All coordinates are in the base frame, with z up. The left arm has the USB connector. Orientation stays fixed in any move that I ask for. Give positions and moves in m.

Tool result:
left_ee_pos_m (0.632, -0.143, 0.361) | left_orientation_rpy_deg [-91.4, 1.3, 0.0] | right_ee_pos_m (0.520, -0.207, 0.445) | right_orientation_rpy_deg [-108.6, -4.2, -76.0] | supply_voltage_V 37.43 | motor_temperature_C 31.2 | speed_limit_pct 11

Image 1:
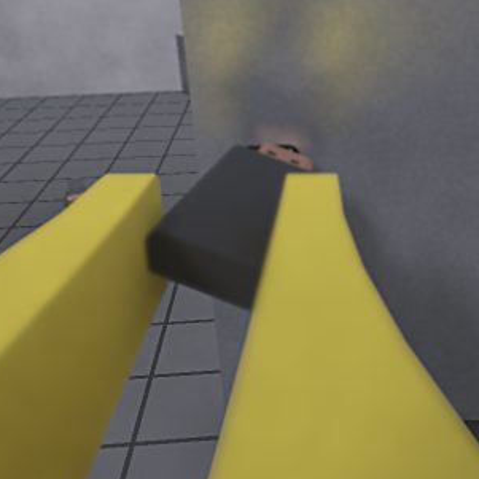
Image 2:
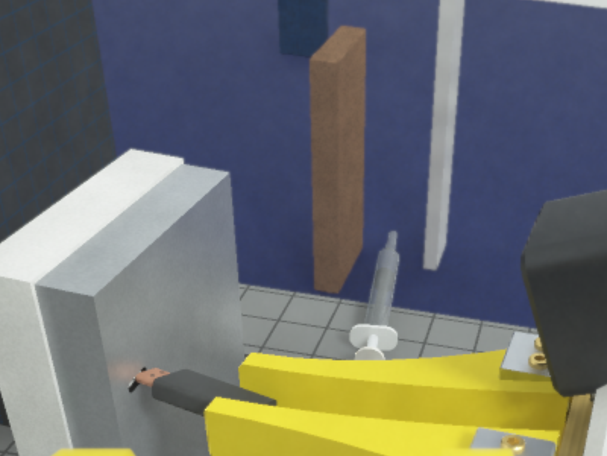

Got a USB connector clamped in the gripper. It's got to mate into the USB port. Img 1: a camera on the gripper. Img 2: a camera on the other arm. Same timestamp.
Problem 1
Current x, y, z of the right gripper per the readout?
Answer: (0.520, -0.207, 0.445)
